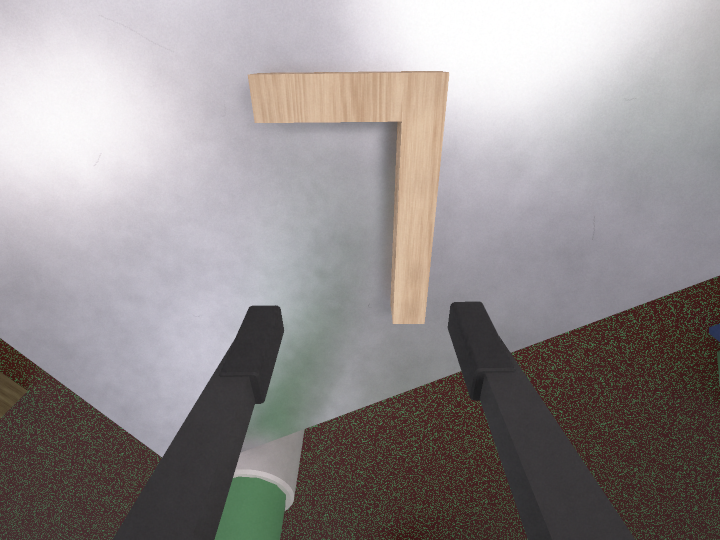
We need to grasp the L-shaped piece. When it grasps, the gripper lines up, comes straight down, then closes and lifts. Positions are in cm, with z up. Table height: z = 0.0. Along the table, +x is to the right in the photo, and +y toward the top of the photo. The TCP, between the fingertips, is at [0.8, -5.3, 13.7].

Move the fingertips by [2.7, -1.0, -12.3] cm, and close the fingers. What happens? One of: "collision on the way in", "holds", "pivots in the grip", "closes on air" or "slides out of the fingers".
holds

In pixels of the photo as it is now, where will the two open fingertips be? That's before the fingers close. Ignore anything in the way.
[365, 208] and [448, 206]

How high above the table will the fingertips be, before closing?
1.4 cm
